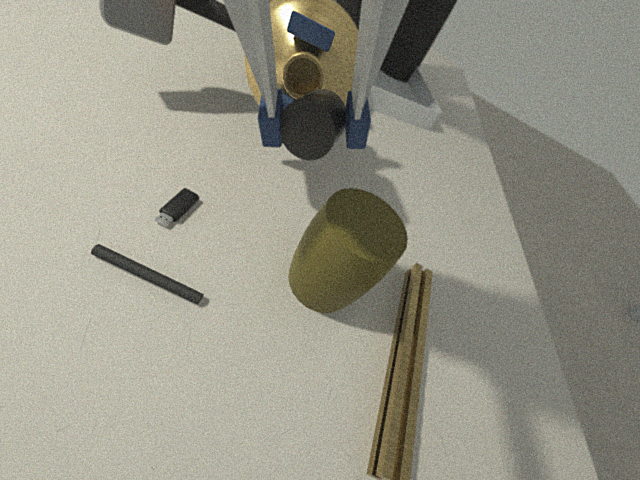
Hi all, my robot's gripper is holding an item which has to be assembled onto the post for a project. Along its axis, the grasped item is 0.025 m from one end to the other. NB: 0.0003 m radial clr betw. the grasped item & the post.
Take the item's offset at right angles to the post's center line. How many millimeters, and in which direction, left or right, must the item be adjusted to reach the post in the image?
8.8 mm, left
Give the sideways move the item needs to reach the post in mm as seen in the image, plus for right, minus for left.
-8.8 mm
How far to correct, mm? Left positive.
8.8 mm
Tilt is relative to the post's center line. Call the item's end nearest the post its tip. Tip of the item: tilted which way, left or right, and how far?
16° to the right
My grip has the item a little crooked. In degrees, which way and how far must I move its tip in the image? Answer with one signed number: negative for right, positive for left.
16°
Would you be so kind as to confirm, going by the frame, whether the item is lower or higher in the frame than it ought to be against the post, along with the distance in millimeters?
Lower, 15.4 mm
